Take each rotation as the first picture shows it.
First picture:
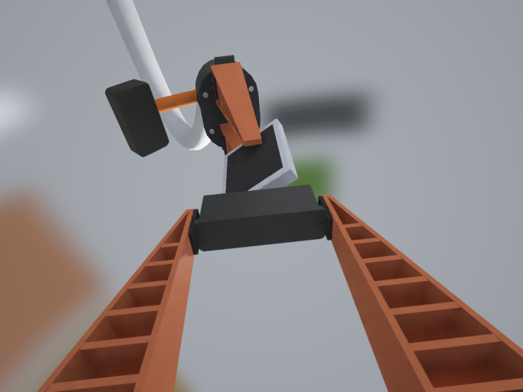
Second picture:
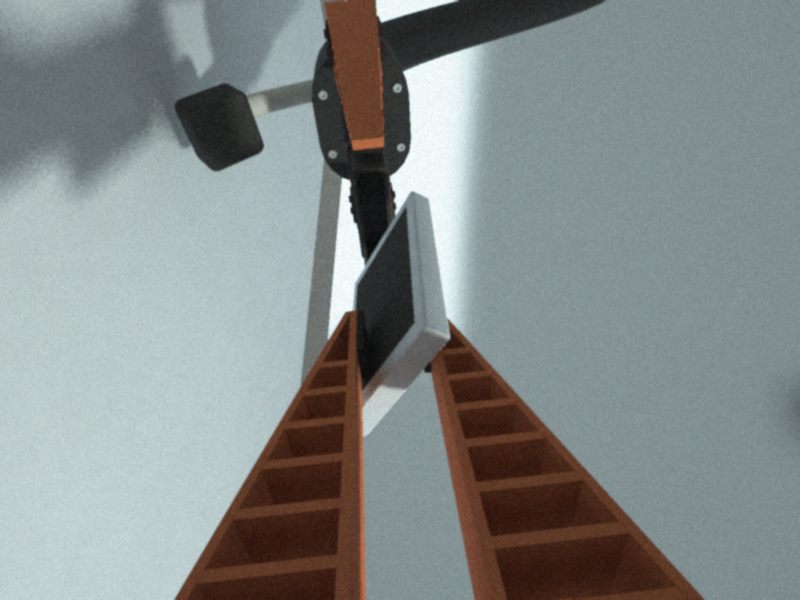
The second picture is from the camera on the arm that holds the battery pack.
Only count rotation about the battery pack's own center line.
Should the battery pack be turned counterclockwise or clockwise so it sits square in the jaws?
Clockwise
